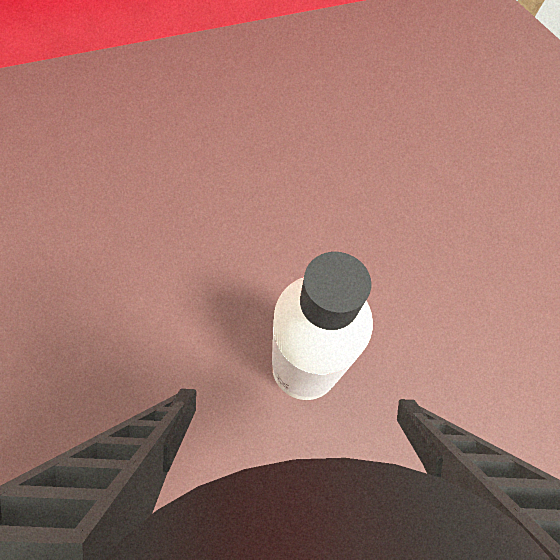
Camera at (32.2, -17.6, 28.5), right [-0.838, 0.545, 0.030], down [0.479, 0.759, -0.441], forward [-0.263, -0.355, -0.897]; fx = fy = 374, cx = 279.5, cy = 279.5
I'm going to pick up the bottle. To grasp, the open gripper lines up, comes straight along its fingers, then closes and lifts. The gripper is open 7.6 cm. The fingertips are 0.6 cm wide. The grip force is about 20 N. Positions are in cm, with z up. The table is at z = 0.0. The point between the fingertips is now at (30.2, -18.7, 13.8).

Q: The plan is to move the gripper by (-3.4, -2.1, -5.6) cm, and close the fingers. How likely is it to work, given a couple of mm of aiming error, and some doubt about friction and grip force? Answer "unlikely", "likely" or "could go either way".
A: could go either way

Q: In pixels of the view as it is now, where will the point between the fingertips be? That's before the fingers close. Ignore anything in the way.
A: (319, 351)

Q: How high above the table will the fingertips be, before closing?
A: 8.2 cm

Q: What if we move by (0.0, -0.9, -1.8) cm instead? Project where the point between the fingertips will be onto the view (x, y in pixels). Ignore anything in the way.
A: (281, 391)

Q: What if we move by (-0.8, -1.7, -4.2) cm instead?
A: (284, 377)

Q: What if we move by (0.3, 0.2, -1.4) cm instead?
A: (291, 417)

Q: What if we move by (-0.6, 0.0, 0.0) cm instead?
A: (310, 395)

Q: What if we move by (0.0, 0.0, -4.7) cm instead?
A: (290, 418)

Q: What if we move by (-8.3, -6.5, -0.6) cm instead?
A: (358, 202)
